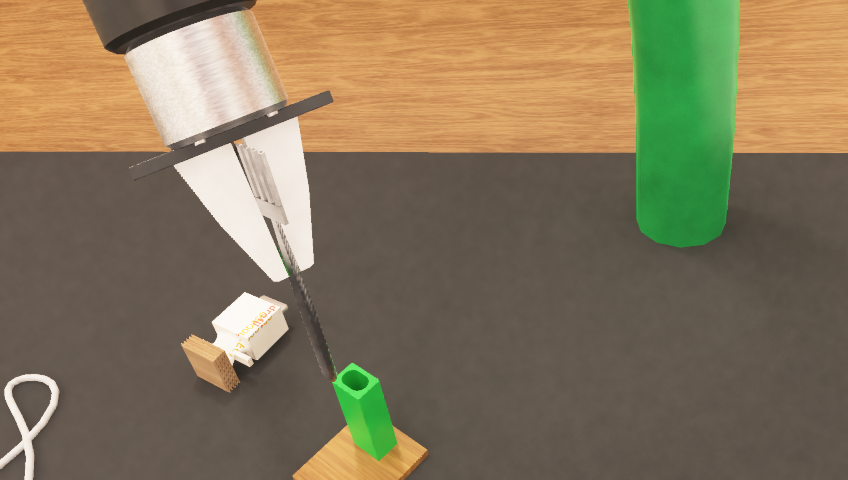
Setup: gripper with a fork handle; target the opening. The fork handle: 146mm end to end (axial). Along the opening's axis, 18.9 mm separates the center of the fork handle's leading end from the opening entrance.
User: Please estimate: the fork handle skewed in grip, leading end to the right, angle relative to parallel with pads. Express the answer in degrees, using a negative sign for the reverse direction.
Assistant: -1
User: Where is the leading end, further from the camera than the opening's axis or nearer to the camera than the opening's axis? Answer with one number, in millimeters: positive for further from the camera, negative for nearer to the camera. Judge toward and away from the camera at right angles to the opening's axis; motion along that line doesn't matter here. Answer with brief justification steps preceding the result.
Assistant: Leading end at [331, 378], opening at [355, 380]
Gap along the axis ≈ 18.9 mm
Pushed straight in, it lands at [339, 400]
Its miss has a component of 13.7 px nearer to the camera
Scale that way ≈ 1.31 px/mm
Offset = 13.7 / 1.31 = 10.5 mm
Answer: -10.5
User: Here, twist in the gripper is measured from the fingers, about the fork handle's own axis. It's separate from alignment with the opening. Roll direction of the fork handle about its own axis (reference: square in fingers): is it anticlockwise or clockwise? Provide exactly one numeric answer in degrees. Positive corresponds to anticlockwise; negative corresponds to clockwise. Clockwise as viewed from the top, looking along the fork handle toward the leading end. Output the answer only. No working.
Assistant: 20
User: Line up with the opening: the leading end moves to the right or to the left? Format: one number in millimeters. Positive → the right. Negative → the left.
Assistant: 12.1
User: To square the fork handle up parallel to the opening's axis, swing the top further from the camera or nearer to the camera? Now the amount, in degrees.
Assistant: nearer, 3°
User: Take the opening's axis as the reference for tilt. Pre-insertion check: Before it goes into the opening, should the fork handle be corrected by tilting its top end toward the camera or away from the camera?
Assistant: Its top end should be tilted 3° toward the camera.
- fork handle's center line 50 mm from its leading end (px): [307, 311]
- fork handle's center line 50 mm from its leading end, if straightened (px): [308, 314]
